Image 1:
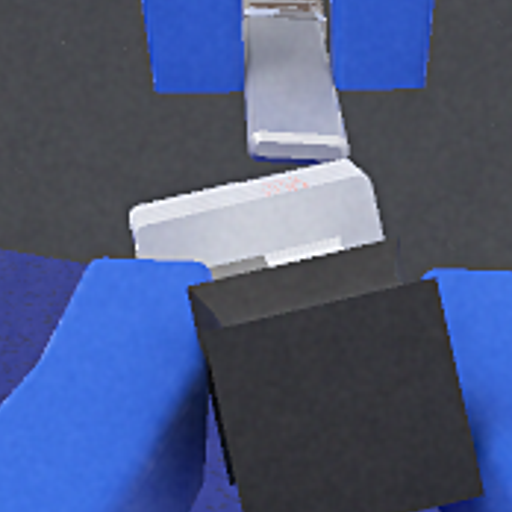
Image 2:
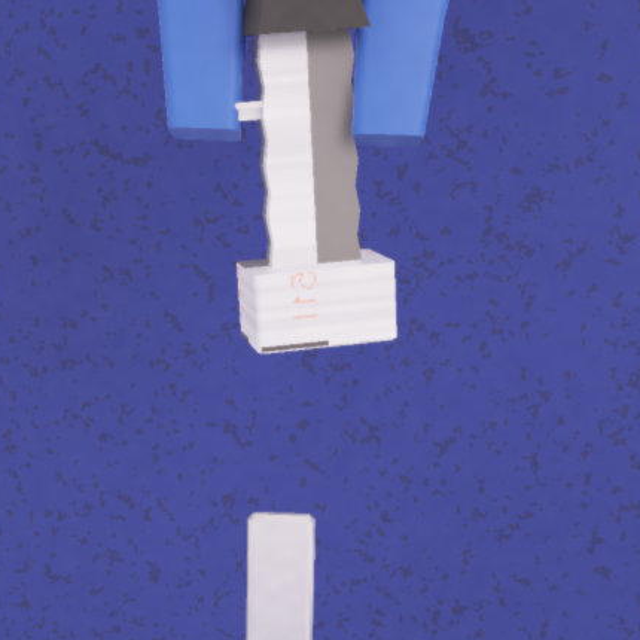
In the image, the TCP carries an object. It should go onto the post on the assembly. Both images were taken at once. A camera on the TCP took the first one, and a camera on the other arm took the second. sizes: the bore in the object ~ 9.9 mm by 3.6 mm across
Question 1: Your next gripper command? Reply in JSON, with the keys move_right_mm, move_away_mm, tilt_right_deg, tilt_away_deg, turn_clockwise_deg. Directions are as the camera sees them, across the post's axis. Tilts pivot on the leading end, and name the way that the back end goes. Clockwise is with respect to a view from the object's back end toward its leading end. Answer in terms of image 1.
{"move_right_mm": 4.6, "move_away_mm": -2.1, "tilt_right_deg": -5, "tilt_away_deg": 7, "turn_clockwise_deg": 16}
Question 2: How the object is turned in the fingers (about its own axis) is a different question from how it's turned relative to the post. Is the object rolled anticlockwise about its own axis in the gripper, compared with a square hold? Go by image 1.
yes
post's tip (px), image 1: (298, 150)
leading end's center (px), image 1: (256, 256)
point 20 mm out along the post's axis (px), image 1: (307, 213)
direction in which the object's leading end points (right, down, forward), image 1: [-0.07, 0.03, 1.00]
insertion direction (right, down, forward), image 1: [0.01, -0.10, 1.00]
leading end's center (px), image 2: (317, 337)
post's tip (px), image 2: (281, 513)
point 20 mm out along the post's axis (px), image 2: (284, 367)
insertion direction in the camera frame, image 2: [-0.01, 0.99, 0.13]
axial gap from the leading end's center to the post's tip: 23.9 mm
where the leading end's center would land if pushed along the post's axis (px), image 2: (313, 510)
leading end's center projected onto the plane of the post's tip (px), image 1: (250, 177)
